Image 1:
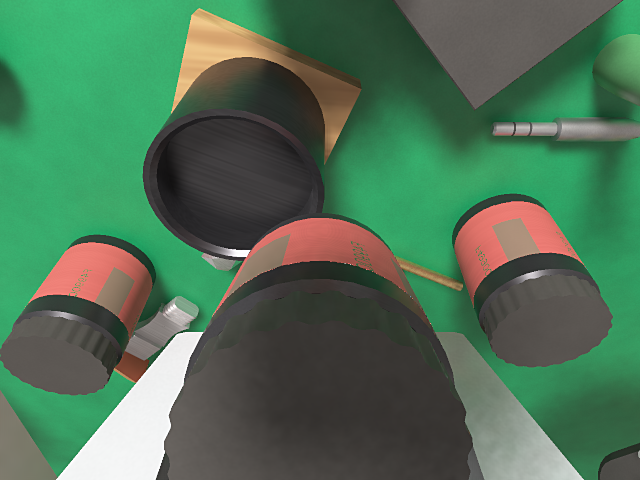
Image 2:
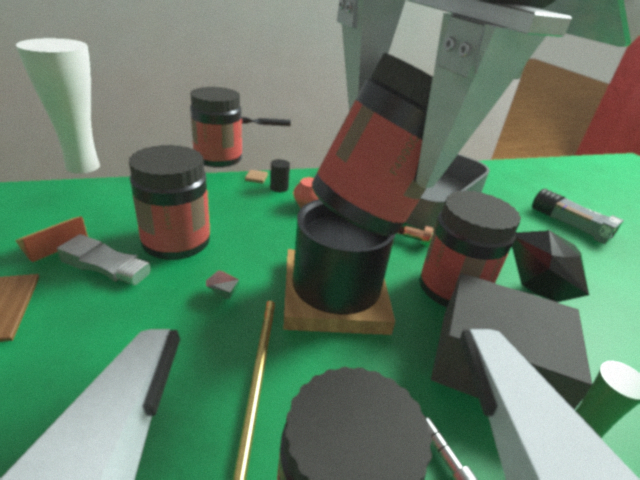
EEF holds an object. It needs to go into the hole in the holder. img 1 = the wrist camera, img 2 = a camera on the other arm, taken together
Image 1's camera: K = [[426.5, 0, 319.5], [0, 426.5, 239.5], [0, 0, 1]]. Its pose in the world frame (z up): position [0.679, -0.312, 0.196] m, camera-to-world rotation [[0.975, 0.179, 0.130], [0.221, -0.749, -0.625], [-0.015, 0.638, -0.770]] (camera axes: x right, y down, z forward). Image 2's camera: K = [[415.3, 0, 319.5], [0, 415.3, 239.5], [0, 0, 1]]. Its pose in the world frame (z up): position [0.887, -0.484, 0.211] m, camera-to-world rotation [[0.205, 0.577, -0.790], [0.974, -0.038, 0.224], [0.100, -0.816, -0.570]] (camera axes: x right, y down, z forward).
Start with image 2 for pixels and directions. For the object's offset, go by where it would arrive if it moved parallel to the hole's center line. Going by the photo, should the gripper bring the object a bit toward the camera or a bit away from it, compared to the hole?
A bit away from the camera, 36.4 mm.
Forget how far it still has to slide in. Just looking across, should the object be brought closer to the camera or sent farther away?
farther away
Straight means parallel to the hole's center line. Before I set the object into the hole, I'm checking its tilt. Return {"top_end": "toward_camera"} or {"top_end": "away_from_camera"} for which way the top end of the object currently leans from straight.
{"top_end": "away_from_camera"}
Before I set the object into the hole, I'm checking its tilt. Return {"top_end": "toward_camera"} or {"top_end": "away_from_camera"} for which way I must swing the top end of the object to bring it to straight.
{"top_end": "toward_camera"}
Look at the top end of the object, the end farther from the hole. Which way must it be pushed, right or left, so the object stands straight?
Left
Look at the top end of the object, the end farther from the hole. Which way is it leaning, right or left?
Right
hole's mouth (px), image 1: (234, 195)
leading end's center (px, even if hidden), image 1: (320, 290)
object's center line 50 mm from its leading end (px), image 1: (319, 376)
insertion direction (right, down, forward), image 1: [0.01, -0.64, 0.77]
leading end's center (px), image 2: (353, 209)
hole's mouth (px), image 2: (346, 221)
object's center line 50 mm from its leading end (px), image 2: (402, 126)
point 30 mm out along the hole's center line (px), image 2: (353, 180)
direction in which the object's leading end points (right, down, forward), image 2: [-0.46, 0.81, 0.36]
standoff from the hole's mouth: 31.1 mm
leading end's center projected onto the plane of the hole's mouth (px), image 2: (345, 254)
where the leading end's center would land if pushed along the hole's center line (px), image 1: (321, 232)
